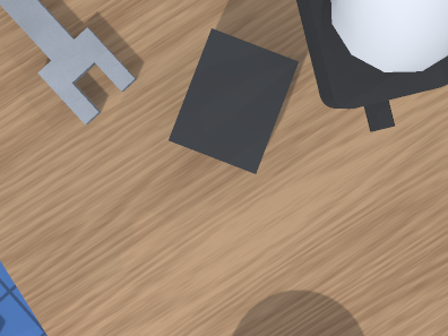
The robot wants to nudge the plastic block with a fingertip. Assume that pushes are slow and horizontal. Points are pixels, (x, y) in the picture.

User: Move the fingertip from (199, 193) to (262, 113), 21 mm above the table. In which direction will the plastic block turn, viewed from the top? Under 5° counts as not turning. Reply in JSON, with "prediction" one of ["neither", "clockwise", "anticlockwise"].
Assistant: {"prediction": "anticlockwise"}

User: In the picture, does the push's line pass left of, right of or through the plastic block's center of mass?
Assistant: Right of it

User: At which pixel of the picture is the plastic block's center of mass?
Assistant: (233, 101)

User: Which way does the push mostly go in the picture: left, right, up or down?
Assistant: up
